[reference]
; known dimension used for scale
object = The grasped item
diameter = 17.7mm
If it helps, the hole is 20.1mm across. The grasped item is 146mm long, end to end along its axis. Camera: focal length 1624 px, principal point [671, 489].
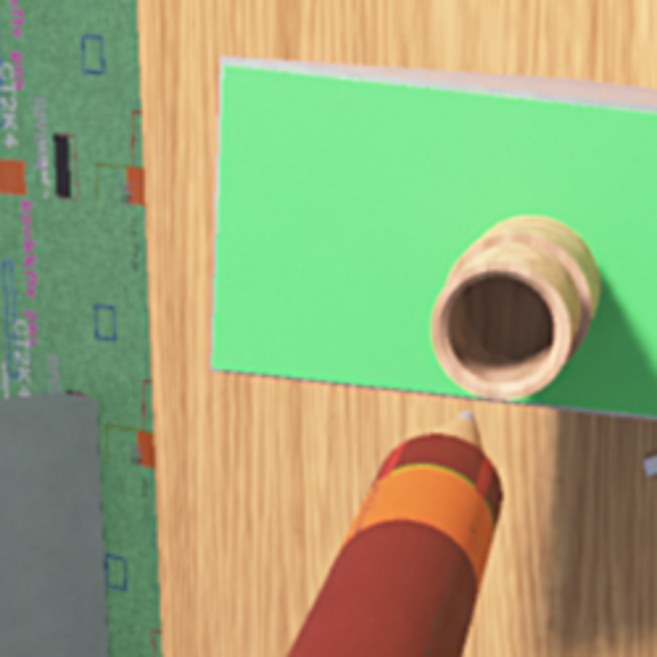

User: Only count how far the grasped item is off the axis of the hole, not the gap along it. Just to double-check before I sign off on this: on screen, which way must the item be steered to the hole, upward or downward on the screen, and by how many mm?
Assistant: Upward, 5.8 mm
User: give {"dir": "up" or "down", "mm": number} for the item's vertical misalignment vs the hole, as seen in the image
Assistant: {"dir": "down", "mm": 5.8}
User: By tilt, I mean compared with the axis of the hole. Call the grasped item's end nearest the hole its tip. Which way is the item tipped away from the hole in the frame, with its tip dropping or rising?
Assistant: rising
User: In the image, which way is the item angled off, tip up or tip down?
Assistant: Tip up
